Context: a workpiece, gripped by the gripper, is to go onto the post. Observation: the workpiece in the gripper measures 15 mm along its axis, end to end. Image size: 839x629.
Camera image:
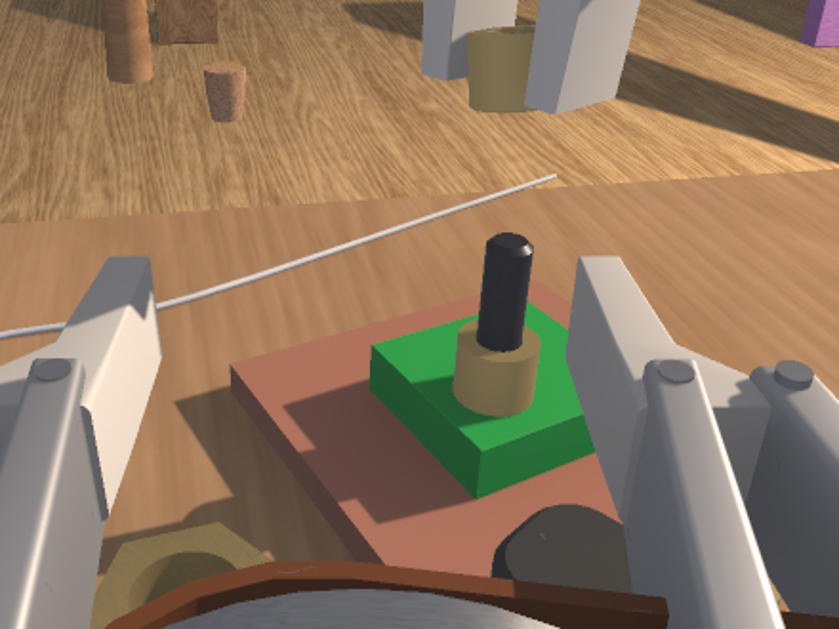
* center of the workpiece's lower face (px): [516, 105]
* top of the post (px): [510, 240]
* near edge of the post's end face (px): [509, 247]
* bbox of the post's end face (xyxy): [493, 232, 528, 248]
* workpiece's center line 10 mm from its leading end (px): [514, 53]
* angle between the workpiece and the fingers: 11°
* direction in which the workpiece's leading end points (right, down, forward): [0.08, 0.95, 0.30]
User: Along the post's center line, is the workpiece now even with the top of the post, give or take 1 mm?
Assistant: no
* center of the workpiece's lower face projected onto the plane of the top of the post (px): [501, 236]
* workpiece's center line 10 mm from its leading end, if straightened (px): [521, 55]
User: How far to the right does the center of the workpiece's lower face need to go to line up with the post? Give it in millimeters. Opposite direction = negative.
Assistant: 2.0
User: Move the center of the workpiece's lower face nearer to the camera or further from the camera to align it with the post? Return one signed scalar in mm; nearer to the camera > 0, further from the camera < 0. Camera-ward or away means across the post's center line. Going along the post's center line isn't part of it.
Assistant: 1.5
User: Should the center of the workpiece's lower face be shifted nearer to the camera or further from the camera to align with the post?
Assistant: nearer
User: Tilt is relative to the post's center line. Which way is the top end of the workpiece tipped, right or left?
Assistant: It's tipped left.
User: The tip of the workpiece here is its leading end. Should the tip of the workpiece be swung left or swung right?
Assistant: It should be swung left.
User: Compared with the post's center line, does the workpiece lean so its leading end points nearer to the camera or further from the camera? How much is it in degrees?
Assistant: nearer, 9°
